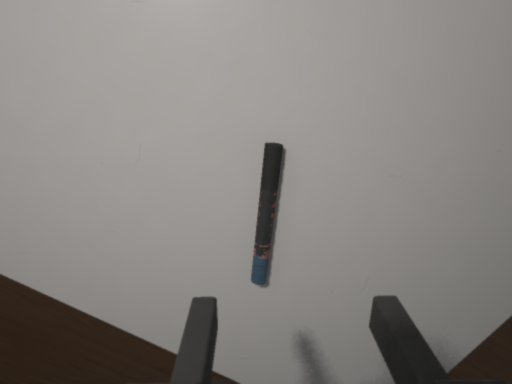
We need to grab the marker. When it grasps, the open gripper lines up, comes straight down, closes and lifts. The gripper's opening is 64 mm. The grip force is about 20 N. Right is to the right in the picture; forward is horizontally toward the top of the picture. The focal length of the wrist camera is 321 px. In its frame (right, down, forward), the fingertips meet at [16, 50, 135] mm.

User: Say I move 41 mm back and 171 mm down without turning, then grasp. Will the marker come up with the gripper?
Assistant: Yes.

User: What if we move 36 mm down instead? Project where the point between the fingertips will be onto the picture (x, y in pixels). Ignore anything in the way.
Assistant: [284, 263]

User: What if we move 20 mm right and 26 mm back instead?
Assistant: [335, 359]

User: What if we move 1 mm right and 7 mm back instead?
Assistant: [296, 325]

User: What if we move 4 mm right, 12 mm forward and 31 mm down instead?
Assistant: [295, 249]

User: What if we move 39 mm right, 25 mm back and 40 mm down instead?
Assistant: [351, 298]

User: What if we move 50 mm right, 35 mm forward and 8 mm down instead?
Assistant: [417, 227]

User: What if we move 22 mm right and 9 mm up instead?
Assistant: [352, 327]

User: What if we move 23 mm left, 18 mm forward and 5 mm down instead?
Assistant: [239, 269]
